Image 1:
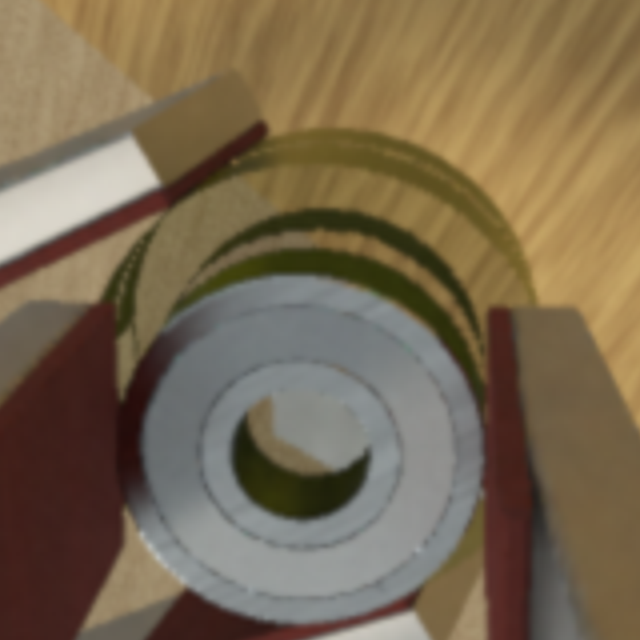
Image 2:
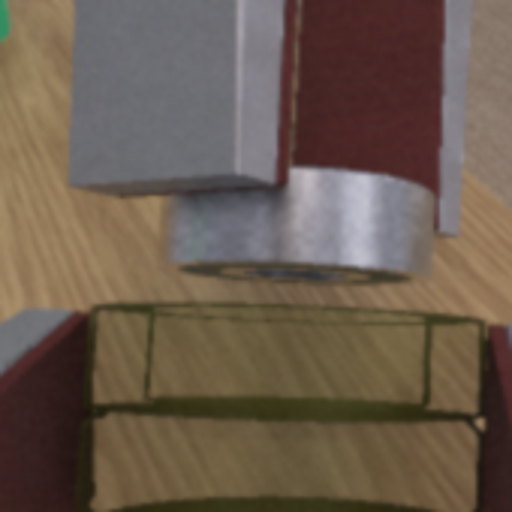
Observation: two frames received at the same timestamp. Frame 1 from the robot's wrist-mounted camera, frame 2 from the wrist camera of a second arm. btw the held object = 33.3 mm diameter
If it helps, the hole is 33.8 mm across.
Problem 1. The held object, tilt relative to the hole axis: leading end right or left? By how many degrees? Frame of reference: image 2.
0.0°
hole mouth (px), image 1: (317, 394)
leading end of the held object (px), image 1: (312, 413)
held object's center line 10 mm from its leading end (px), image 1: (300, 454)
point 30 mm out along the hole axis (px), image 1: (277, 529)
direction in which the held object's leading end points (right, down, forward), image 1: [-0.01, -0.21, 0.98]
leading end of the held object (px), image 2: (296, 274)
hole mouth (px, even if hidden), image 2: (293, 315)
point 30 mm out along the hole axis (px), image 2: (305, 75)
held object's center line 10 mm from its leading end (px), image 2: (300, 194)
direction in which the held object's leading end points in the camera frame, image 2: [-0.03, 0.99, -0.15]
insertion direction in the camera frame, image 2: [-0.03, 0.99, -0.15]
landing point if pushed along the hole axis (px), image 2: (294, 315)
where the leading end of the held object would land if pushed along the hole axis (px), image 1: (318, 395)
